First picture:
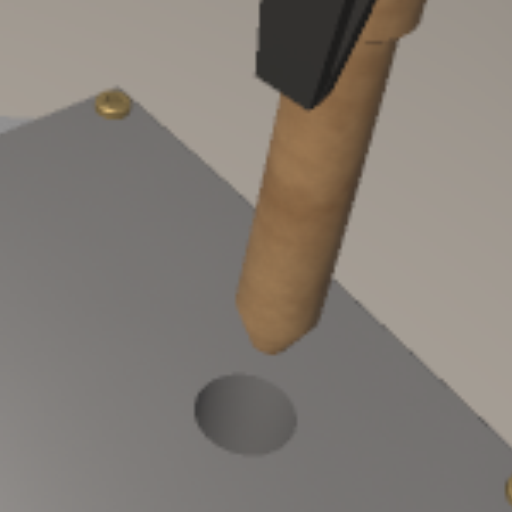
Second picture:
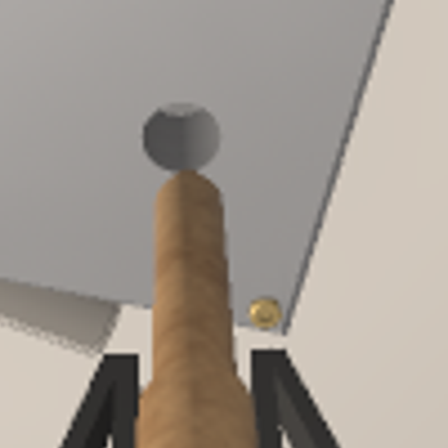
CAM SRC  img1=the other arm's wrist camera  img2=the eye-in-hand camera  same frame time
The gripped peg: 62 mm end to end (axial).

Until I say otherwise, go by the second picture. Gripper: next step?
It's lined up and straight, so push it straight in.
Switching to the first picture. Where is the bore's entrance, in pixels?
(245, 414)
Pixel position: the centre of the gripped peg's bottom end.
(269, 339)
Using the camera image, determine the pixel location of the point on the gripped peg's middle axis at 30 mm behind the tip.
(321, 138)
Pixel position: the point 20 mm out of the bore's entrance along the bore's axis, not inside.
(275, 300)
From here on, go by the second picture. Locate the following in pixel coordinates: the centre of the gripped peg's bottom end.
(188, 182)
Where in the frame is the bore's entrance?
(181, 138)
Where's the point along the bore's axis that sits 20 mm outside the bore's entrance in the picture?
(183, 208)
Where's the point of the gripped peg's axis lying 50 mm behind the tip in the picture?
(196, 431)
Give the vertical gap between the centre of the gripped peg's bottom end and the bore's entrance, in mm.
12.9 mm
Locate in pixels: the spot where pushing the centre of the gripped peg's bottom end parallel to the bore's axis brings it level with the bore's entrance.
(186, 138)
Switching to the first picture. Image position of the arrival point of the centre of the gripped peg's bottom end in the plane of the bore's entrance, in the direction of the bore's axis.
(250, 410)
